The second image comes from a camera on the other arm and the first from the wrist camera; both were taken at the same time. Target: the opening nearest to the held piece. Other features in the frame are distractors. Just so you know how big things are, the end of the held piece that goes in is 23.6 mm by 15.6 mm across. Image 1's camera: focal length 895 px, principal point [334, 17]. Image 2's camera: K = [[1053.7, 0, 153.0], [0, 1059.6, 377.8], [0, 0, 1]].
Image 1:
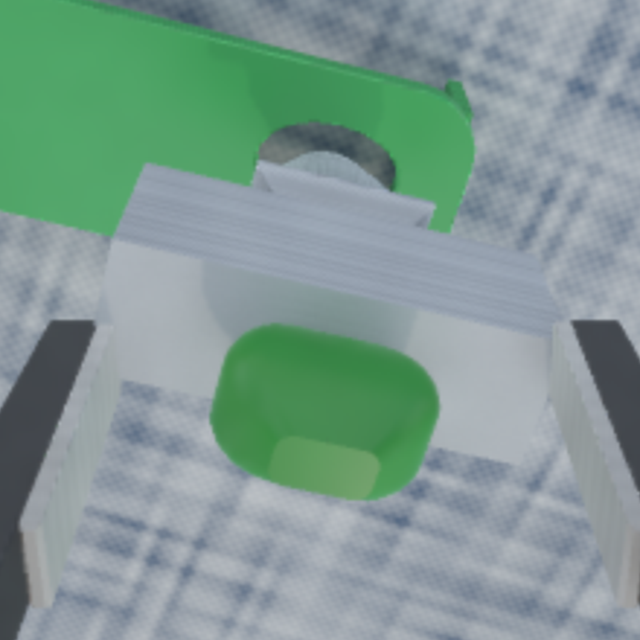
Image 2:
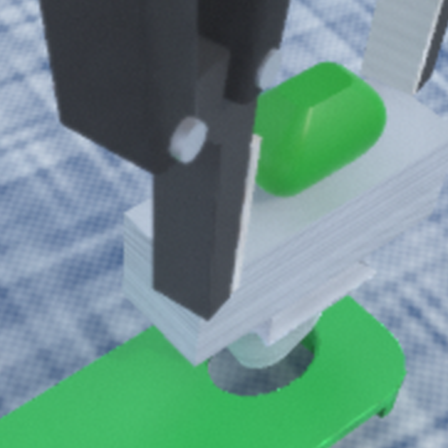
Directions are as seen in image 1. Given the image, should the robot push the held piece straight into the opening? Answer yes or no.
Yes. It's lined up and straight, so push it straight in.
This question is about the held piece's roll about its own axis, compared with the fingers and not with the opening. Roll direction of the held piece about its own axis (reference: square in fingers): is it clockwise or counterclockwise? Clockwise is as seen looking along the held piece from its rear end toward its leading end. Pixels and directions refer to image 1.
clockwise
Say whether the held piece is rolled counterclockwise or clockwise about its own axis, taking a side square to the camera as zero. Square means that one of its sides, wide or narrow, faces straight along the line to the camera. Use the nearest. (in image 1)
clockwise
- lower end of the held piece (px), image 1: [328, 174]
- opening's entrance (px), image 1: [327, 171]
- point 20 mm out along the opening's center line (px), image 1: [326, 230]
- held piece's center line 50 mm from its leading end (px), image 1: [325, 365]
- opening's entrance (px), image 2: [263, 351]
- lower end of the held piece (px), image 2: [264, 347]
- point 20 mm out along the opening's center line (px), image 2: [275, 288]
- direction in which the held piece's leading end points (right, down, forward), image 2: [-0.03, 0.58, 0.82]
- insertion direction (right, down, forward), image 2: [-0.03, 0.58, 0.82]
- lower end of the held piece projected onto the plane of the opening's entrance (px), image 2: [263, 351]
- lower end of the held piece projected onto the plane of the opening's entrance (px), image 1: [328, 170]
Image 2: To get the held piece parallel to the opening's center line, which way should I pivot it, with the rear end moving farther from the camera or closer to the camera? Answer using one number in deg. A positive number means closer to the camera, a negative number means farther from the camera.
0.0
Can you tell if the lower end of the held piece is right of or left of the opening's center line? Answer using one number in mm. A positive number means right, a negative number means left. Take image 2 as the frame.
0.1
